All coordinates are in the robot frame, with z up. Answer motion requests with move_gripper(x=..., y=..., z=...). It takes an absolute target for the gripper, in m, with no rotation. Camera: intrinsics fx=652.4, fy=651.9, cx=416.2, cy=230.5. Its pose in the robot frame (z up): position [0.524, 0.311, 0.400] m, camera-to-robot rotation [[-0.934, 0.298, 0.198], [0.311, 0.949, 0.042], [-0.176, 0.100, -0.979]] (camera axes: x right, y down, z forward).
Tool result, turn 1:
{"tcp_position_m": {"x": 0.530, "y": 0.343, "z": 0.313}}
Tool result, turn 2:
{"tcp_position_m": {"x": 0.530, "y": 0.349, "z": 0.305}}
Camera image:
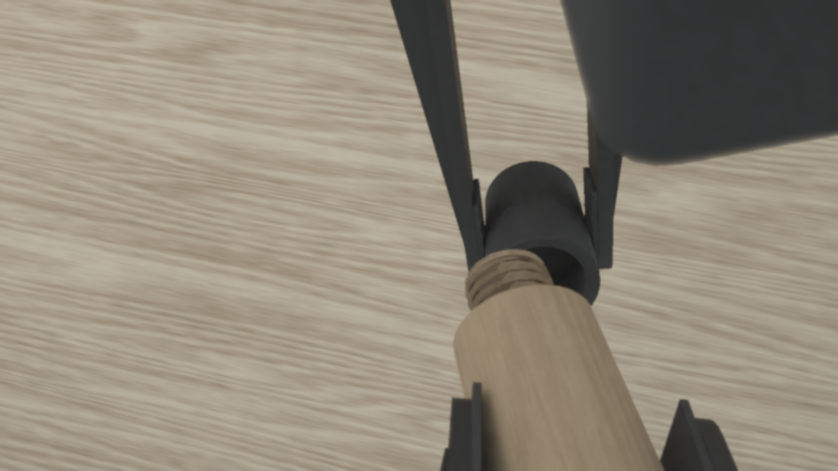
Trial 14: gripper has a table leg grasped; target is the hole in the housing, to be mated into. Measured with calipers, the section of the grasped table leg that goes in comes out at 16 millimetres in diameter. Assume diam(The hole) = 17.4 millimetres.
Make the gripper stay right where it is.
move_gripper(x=0.530, y=0.349, z=0.305)
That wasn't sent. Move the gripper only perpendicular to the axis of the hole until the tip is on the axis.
move_gripper(x=0.525, y=0.358, z=0.301)
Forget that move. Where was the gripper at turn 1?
{"x": 0.530, "y": 0.343, "z": 0.313}
